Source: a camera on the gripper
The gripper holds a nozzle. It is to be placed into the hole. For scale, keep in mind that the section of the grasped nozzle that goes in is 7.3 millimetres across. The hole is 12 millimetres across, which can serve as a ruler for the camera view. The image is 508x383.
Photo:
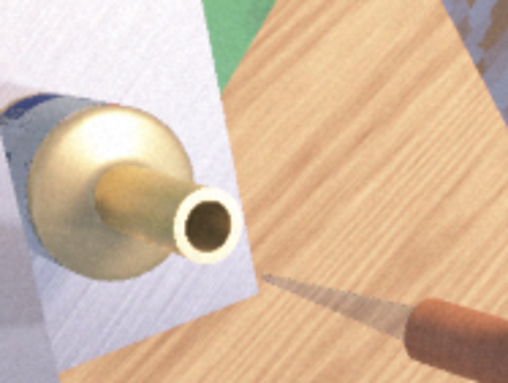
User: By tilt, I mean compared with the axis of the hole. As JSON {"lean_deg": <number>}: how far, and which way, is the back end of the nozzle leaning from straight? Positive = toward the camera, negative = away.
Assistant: {"lean_deg": -14}
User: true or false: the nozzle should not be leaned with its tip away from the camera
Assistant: false
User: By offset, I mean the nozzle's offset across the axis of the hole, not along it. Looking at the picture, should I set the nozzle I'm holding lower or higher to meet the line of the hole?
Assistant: higher
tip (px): (262, 276)
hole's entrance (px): (208, 226)
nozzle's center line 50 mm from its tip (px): (463, 341)
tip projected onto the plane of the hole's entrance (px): (207, 255)
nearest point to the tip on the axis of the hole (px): (264, 245)
